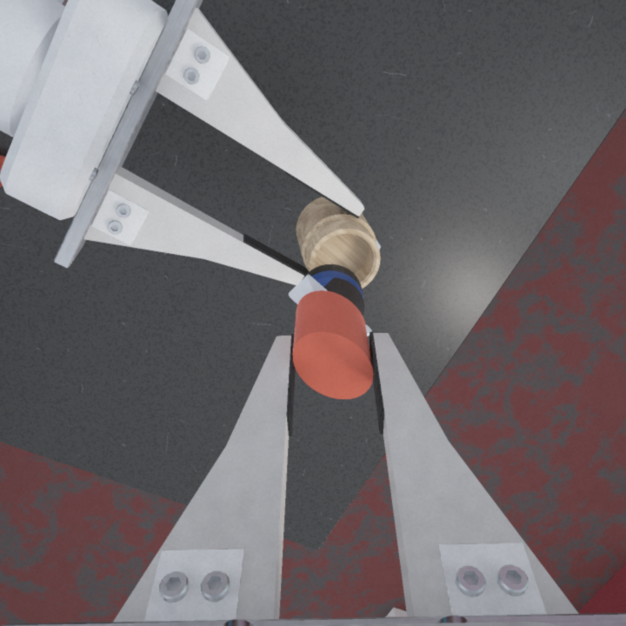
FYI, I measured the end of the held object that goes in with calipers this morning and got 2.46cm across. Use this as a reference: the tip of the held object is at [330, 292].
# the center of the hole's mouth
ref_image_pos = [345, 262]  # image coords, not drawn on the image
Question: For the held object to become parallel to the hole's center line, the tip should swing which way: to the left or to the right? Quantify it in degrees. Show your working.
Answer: Tip at [330, 292]
50 mm back along its center line: [333, 361]
If it were straight, that would be at [355, 368]
The difference has a component of 18.5 px to the left
At about 3.26 px/mm, that's 18.5 / 3.26 = 5.7 mm
Its back end leans asin(5.7 / 50) = 7° that way, so its tip points to the right
Answer: 7 deg left
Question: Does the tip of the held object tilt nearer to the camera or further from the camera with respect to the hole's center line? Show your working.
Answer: If it were straight, the held object would be seen about 30° from end-on
It's seen about 25° from end-on
Its back end leans 30 - 25 = 5° nearer to the camera, so its tip points further from the camera
Answer: Further
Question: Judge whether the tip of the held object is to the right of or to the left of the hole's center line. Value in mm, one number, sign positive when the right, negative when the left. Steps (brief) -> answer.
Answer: Tip at [330, 292], hole at [345, 262]
Gap along the axis ≈ 20.2 mm
Pushed straight in, it lands at [322, 269]
Its miss has a component of 23.8 px to the left
Scale that way ≈ 2.4 px/mm
Offset = 23.8 / 2.4 = 9.9 mm
Answer: -9.9
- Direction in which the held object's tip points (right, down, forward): [0.01, -0.46, 0.89]
